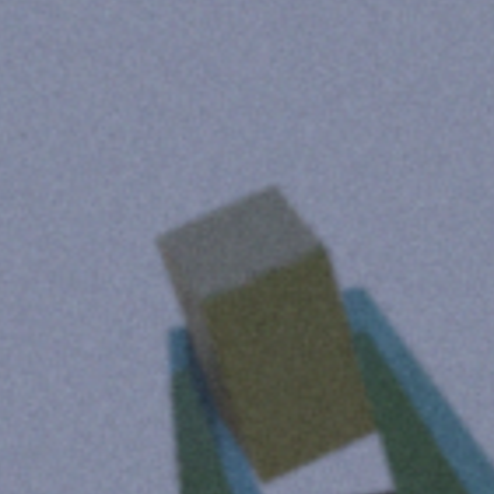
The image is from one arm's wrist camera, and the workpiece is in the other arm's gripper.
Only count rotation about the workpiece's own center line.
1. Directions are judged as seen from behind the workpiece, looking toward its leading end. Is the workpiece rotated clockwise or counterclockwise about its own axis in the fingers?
clockwise
